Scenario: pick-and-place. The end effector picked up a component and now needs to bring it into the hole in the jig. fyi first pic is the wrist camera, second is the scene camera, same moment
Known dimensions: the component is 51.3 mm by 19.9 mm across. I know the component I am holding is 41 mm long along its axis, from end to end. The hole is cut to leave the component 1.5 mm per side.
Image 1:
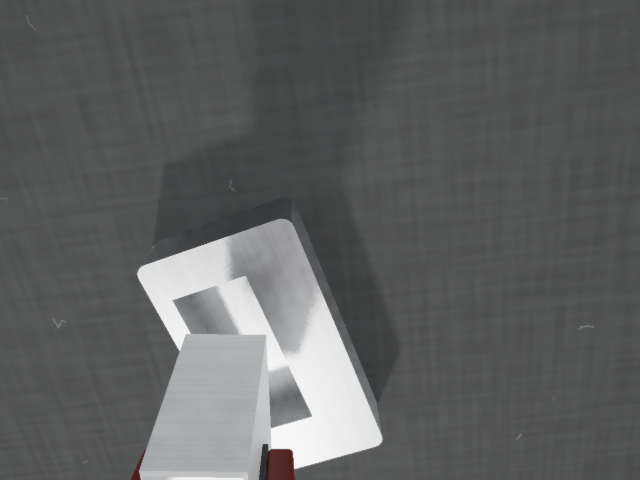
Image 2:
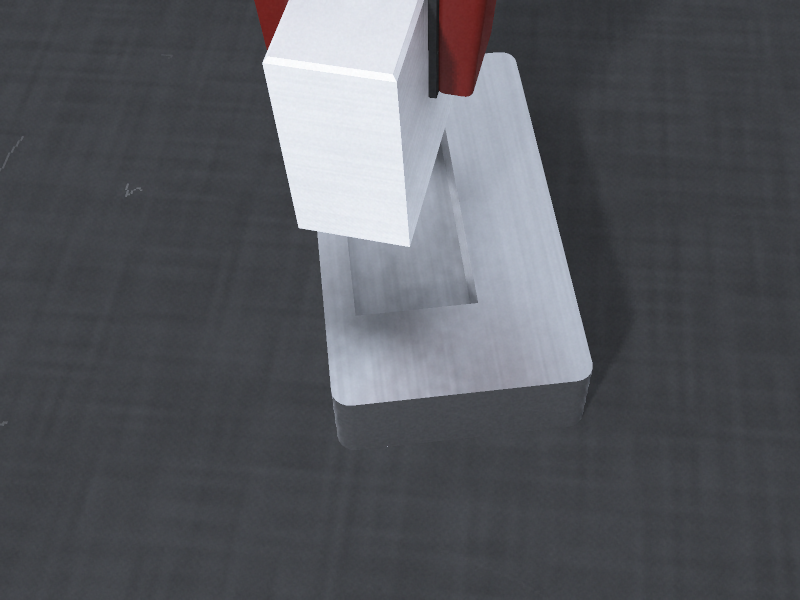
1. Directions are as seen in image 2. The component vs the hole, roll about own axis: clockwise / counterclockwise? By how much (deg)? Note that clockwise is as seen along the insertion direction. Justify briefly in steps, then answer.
Across its leading end, its midline runs from [342, 121] to [439, 136]
Matched to the hole, that would run from [340, 135] to [440, 122]
So it's rolled about 20° clockwise
Final answer: 20° clockwise
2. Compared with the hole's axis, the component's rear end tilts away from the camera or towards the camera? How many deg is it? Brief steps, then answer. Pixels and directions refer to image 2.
If it were straight, the component would be seen about 45° from end-on
It's seen about 41° from end-on
Its rear end leans 45 - 41 = 4° towards the camera, so its leading end points away from the camera
Final answer: 4° towards
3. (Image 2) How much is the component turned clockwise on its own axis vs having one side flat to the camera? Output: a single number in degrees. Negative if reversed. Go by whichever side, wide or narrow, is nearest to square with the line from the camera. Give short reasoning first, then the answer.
Across its leading end, its midline runs from [342, 121] to [439, 136]
Square to the camera, that would run from [340, 133] to [440, 124]
So it's rolled about 18° clockwise
Final answer: 18
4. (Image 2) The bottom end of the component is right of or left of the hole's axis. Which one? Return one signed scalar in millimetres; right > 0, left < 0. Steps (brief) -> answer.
Leading end at [390, 128], hole at [400, 199]
Gap along the axis ≈ 19.9 mm
Pushed straight in, it lands at [393, 200]
Its miss has a component of 7.3 px left
Scale that way ≈ 5.03 px/mm
Offset = 7.3 / 5.03 = 1.5 mm
Final answer: -1.5
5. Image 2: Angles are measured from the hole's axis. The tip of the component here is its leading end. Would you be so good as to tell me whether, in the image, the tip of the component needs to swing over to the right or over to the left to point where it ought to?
It needs to swing 2° over to the left.
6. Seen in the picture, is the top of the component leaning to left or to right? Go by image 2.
left
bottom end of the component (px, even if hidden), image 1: [233, 408]
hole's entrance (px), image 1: [246, 361]
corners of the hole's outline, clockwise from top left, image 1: [172, 300], [245, 275], [312, 416], [246, 435]
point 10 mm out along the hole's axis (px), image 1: [242, 383]
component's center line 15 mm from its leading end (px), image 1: [224, 454]
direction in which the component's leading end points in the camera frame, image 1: [0.01, -0.47, 0.88]
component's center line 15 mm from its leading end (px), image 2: [385, 71]
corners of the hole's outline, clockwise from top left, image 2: [333, 109], [439, 98], [478, 302], [355, 315]
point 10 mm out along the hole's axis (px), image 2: [399, 164]
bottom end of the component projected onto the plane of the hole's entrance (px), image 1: [241, 362]
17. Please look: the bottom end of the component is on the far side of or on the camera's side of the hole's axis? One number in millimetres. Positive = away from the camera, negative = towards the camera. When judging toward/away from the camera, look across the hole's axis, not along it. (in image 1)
0.8
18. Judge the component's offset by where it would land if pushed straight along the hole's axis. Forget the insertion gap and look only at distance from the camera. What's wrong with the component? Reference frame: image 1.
Too far from the camera.
